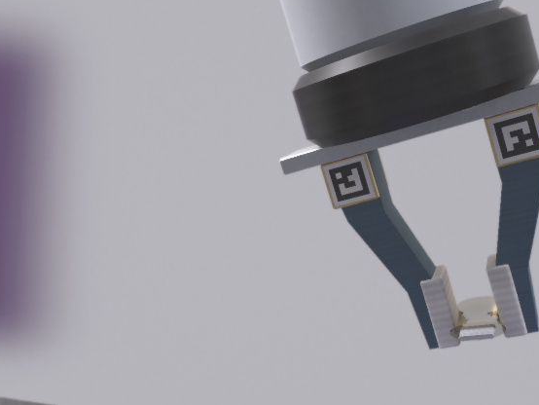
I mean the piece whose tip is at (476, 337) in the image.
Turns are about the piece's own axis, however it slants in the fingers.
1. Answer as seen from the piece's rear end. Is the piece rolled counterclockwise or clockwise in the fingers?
Counterclockwise
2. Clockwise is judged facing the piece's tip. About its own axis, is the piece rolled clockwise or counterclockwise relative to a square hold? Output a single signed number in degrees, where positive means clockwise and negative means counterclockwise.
5
